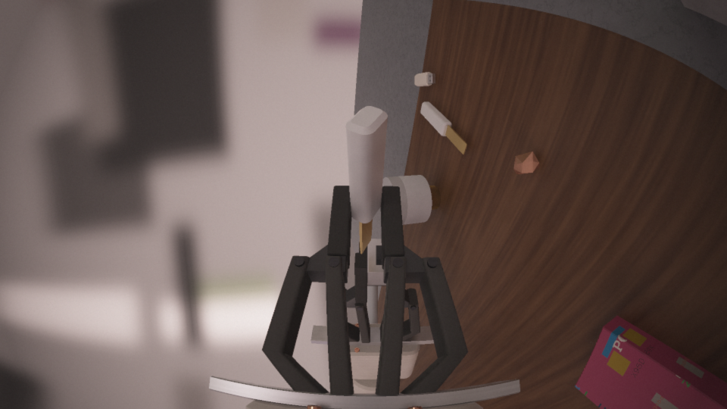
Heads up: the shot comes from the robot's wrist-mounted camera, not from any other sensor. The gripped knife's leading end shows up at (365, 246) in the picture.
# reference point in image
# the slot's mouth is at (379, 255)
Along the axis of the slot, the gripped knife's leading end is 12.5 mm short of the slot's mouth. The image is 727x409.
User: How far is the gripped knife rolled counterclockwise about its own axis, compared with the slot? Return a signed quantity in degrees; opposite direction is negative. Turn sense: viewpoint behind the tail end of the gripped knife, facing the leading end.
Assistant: -29
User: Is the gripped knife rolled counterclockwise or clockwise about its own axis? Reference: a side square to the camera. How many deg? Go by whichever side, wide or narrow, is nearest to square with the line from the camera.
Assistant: clockwise, 30 deg
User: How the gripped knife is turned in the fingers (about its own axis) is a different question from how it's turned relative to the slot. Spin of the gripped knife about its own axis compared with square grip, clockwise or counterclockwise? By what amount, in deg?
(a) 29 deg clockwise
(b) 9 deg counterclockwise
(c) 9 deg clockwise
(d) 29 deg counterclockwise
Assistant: a
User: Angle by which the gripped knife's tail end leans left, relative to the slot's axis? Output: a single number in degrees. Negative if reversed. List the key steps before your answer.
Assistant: Leading end at (365, 246)
50 mm back along its center line: (366, 200)
If it were straight, that would be at (366, 200)
The difference has a component of 0.1 px right
At about 1.97 px/mm, that's 0.1 / 1.97 = 0.1 mm
Its tail end leans asin(0.1 / 50) = 0° that way
Final answer: 0
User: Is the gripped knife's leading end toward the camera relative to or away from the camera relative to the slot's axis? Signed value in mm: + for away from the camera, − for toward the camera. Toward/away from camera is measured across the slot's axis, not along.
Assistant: -0.7
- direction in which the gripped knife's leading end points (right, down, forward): [-0.01, 0.59, 0.80]
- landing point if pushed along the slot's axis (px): (365, 255)
